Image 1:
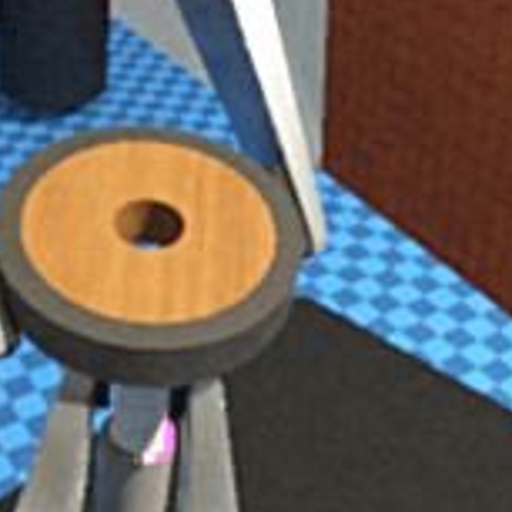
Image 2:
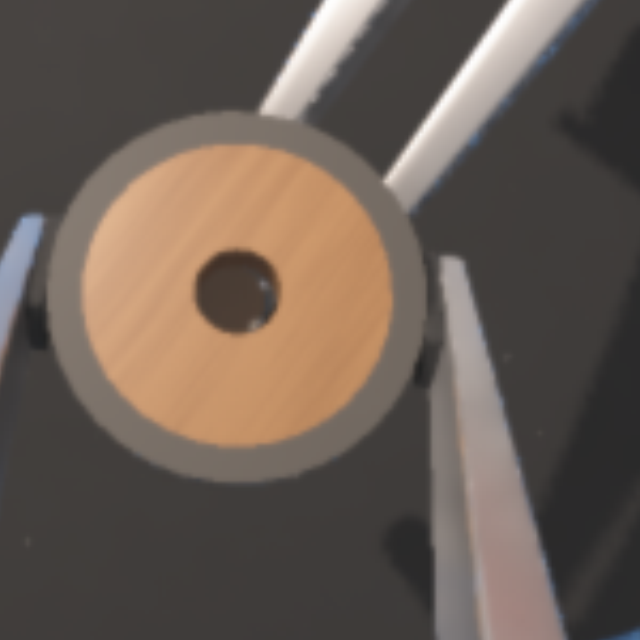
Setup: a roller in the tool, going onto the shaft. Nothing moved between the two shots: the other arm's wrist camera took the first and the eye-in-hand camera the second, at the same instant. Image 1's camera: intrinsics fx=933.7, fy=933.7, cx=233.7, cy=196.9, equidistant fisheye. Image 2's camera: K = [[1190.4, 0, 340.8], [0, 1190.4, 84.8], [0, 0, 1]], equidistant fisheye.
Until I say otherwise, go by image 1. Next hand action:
Swing the roller's tail end 8° to the far side, pivoting on its leading end. Move the roller 1.7 mm right. Then slide it straight on.
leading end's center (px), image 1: (144, 268)
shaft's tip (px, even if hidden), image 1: (152, 290)
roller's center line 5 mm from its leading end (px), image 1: (146, 245)
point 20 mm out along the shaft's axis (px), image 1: (165, 185)
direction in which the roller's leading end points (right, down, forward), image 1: [-0.14, 0.73, 0.67]
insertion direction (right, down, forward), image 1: [-0.14, 0.82, 0.56]
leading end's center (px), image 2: (236, 306)
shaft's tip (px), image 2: (228, 300)
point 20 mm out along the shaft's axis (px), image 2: (216, 286)
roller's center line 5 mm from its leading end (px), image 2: (236, 298)
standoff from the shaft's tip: 4.2 mm
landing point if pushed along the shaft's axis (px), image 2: (238, 308)
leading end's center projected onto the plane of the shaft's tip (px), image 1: (142, 288)

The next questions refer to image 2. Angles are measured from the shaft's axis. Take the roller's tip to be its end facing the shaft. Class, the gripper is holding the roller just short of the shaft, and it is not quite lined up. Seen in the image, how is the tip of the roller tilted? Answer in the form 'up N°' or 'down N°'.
down 7°

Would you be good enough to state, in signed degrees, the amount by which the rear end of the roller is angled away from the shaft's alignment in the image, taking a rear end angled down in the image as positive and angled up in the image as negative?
-7°
